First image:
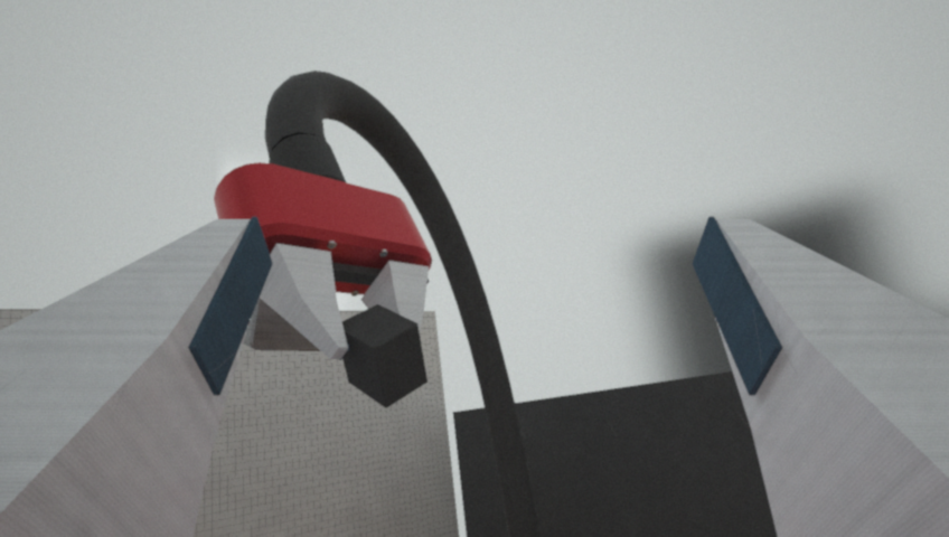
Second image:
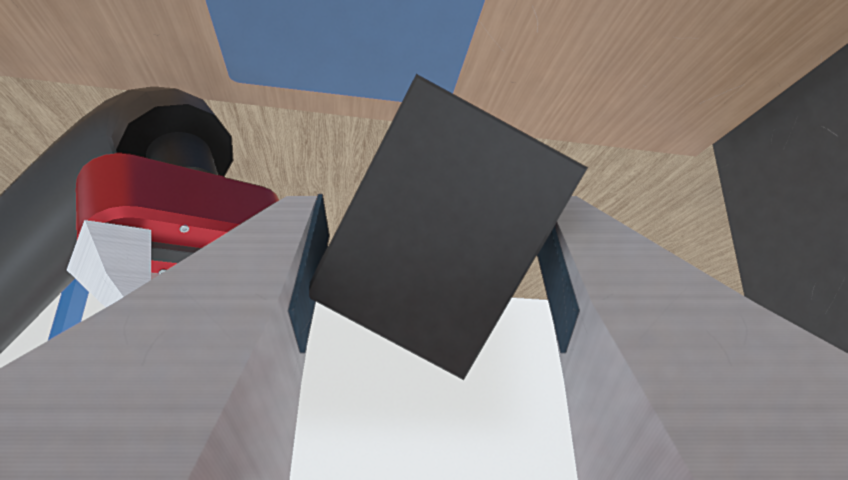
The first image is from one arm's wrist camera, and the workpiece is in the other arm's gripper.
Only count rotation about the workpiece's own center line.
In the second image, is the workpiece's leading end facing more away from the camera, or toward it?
away

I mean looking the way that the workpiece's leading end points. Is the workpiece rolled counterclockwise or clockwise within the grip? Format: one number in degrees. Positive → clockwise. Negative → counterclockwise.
28.1

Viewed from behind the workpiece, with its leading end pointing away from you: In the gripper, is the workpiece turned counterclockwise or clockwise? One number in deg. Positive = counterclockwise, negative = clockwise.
-28.1

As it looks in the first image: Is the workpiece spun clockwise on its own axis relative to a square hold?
no
